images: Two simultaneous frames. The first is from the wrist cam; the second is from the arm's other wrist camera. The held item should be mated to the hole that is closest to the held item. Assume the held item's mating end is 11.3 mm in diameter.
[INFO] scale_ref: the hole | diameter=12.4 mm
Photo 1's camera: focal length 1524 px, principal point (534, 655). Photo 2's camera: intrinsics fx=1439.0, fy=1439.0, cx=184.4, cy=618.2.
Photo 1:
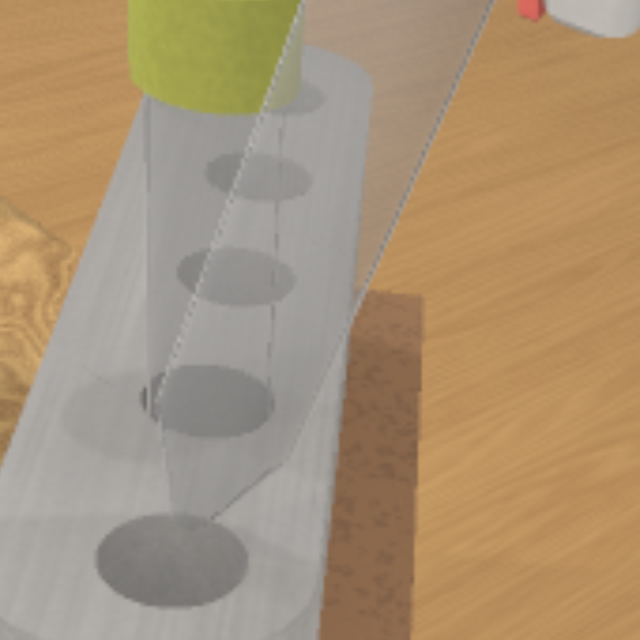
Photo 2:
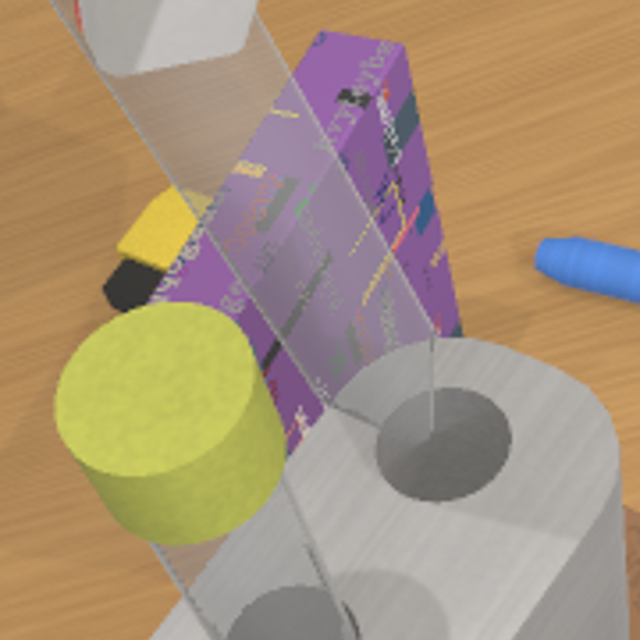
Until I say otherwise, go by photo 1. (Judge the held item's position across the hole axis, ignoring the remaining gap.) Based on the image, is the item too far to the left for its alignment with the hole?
No
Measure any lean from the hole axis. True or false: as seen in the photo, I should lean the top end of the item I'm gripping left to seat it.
True
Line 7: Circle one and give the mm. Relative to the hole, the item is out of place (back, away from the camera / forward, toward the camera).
Back, away from the camera, 1.3 mm
